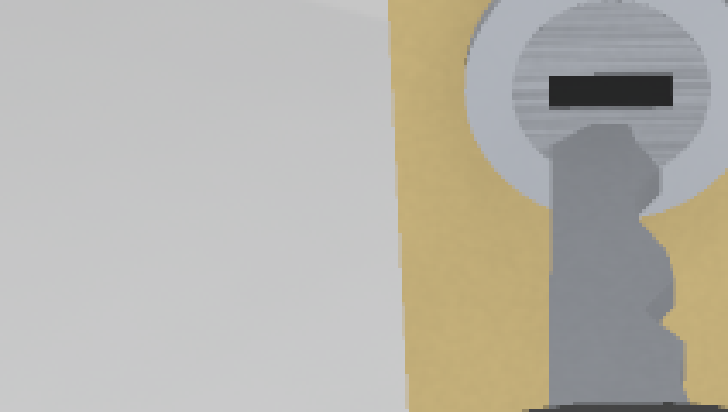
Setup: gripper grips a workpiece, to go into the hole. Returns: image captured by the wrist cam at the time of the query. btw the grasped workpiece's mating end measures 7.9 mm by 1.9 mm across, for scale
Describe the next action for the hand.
It's lined up and straight, so guide it straight in.
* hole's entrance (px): [611, 91]
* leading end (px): [610, 135]
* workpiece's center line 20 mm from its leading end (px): [618, 296]
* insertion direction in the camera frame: [0.00, -0.33, 0.94]
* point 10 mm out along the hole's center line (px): [614, 160]
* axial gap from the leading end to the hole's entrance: 7 mm
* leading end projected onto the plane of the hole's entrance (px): [608, 91]
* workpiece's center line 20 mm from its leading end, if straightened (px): [617, 297]
